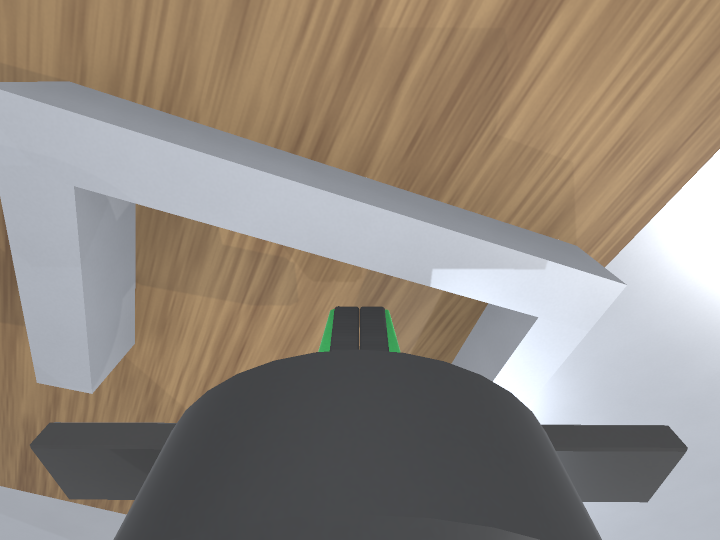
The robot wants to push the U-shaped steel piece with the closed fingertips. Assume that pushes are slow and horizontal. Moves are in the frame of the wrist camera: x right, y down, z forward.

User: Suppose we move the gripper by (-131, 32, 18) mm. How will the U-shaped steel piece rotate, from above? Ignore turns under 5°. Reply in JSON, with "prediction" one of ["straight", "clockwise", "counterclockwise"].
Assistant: {"prediction": "straight"}

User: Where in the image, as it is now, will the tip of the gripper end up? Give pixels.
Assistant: (21, 404)
